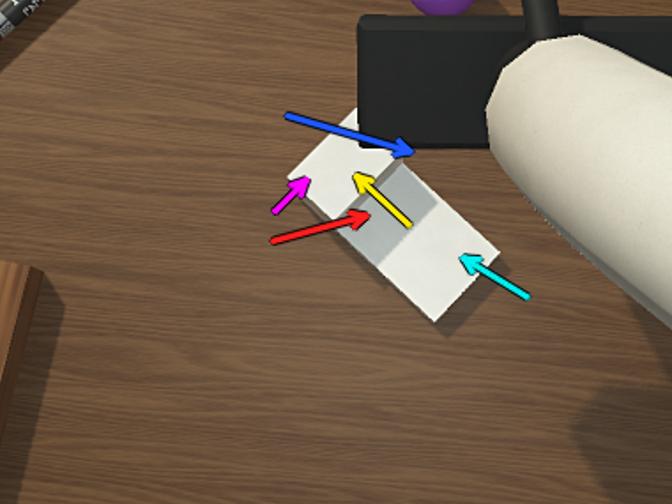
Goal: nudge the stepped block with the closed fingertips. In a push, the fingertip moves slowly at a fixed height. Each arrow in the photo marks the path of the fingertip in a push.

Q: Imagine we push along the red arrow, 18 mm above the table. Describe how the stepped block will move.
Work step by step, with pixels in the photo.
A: The push goes from [273, 241] to [365, 216].
In the photo, it goes mostly right.
The center of mass is at [373, 198].
The push's line passes below the center of mass.
Pushing right, below the center of mass, turns it counterclockwise.
Answer: It slides, and turns counterclockwise by about 20° (seen from above).
